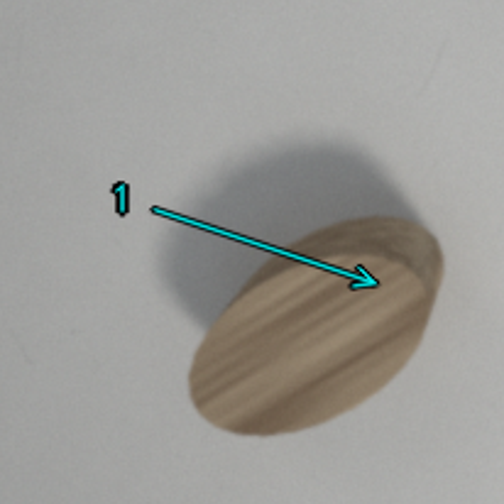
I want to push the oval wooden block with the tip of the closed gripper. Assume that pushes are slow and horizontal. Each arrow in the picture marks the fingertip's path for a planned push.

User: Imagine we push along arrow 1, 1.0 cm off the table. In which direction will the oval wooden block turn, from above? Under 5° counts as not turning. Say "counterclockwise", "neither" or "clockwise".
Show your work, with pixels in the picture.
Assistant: The push goes from [154, 209] to [374, 283].
In the picture, it goes mostly right.
The center of mass is at [321, 323]. Projected to the push's height, it's at [324, 318].
The push's line passes above the center of mass.
Pushing right, above the center of mass, turns it clockwise.
Answer: clockwise
